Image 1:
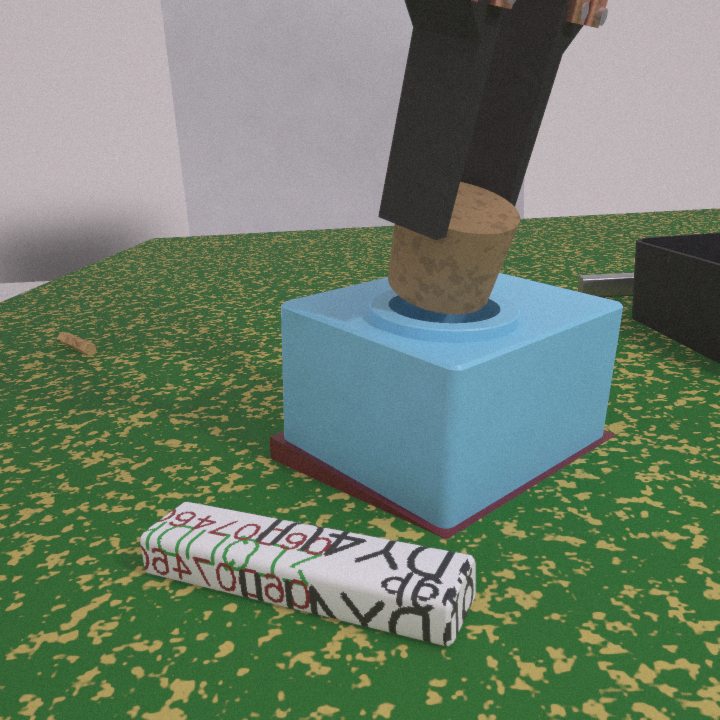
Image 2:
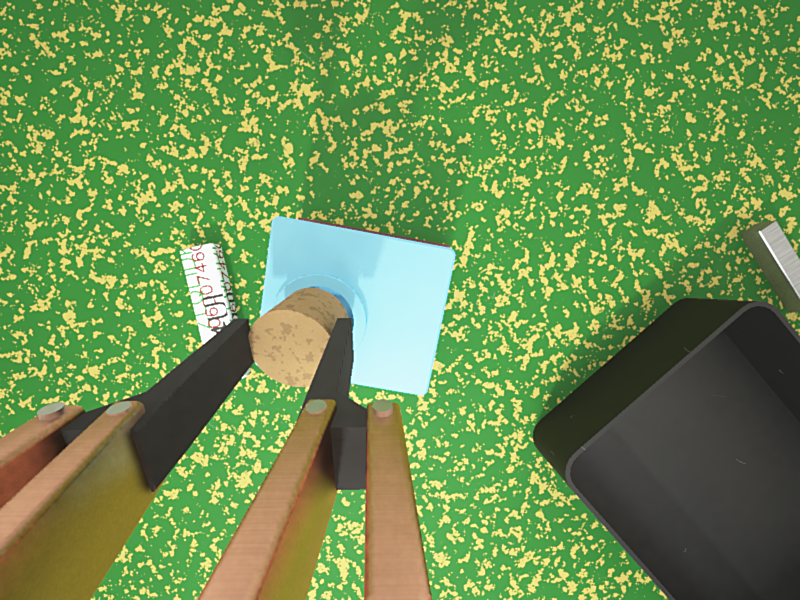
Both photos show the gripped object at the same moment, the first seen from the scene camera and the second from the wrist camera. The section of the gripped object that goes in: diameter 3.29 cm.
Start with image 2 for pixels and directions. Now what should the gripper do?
Swing the gripped object's back end 7° right and 15° up in the image, pivoting on its leading end. Shift the gripped object 2.5 mm down in the image. Then push it straight in.
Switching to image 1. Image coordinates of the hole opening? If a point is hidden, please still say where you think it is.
(444, 305)
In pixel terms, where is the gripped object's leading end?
(438, 285)
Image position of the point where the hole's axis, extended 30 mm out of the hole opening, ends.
(450, 205)
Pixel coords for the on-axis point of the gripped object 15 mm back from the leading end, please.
(449, 241)
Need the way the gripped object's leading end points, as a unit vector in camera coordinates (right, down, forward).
[-0.16, 0.80, 0.58]
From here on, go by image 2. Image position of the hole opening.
(318, 321)
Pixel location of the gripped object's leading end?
(315, 318)
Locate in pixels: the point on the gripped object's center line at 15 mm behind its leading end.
(303, 335)
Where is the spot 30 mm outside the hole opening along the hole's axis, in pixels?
(299, 338)
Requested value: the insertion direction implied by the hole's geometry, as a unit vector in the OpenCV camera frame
[0.00, -0.15, 0.99]
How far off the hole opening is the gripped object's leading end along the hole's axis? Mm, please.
5.6 mm
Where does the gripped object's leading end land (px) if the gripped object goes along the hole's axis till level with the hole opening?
(318, 316)
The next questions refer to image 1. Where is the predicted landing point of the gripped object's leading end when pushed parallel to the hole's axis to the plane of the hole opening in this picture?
(437, 303)
